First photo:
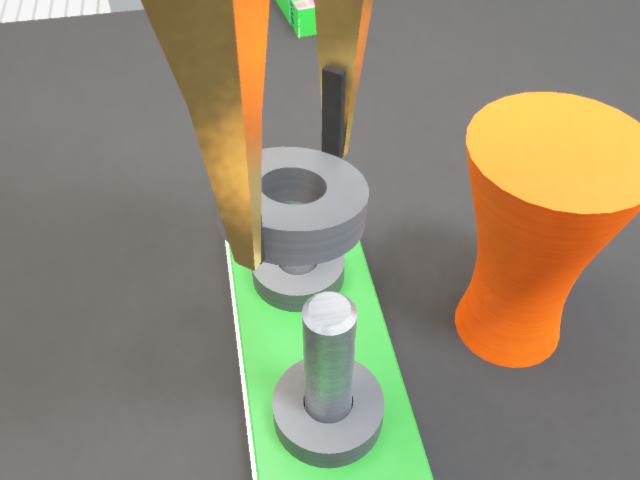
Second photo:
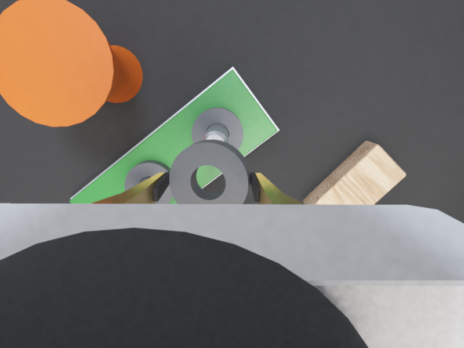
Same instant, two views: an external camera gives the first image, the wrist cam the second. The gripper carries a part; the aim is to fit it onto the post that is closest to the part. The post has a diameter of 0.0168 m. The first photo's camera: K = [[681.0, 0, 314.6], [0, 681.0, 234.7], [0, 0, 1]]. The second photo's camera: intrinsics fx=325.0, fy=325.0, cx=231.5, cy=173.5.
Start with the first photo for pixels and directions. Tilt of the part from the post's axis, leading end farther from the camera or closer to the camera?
closer
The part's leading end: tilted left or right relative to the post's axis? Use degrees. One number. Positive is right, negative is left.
-4
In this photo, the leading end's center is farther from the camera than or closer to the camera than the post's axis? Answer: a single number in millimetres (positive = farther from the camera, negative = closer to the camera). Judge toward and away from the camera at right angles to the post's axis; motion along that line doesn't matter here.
6
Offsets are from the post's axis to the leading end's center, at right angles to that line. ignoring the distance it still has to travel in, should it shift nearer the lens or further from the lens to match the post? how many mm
nearer the lens, 6 mm
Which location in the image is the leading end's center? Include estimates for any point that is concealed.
(291, 219)
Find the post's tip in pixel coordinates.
(329, 308)
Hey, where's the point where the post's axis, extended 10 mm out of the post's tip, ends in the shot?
(329, 287)
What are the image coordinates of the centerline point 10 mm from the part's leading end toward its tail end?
(292, 188)
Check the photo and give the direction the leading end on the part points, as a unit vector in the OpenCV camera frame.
[-0.07, 0.79, 0.60]
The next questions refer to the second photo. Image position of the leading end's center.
(212, 177)
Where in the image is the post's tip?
(214, 145)
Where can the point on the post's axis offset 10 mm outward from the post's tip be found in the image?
(213, 147)
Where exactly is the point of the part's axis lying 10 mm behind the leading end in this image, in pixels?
(208, 182)
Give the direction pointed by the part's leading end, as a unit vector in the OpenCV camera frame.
[0.16, -0.24, 0.96]
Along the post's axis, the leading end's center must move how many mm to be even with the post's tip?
32 mm
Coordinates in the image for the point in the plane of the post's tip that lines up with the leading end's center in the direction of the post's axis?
(215, 164)
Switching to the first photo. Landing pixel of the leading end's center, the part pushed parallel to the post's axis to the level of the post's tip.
(294, 294)
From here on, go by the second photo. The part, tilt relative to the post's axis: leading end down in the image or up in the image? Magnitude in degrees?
0 degrees
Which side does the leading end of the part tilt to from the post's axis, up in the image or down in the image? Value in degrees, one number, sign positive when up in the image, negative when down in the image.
0
